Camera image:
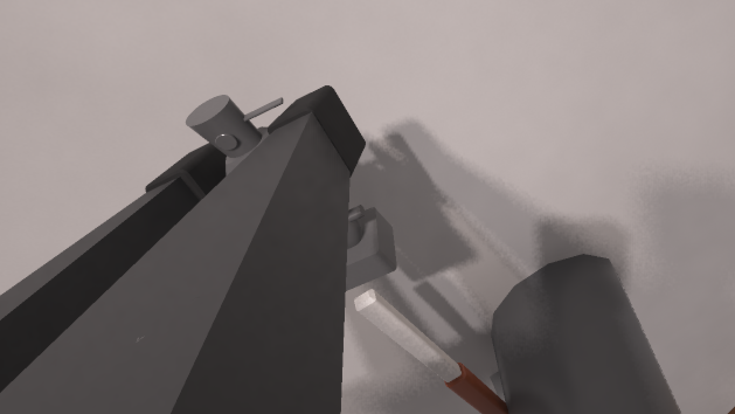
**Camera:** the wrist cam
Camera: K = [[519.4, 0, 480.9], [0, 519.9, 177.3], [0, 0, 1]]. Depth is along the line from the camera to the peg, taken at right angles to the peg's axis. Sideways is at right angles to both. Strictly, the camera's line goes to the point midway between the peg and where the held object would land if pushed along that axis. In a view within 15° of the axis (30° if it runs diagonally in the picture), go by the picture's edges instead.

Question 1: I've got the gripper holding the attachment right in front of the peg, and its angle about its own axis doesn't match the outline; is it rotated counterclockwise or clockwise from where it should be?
It's rotated 11° clockwise from where it should be.
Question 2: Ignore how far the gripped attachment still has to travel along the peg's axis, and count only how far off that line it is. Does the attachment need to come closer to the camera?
No.
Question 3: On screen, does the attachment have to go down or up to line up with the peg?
Down
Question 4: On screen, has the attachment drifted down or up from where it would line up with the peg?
Up
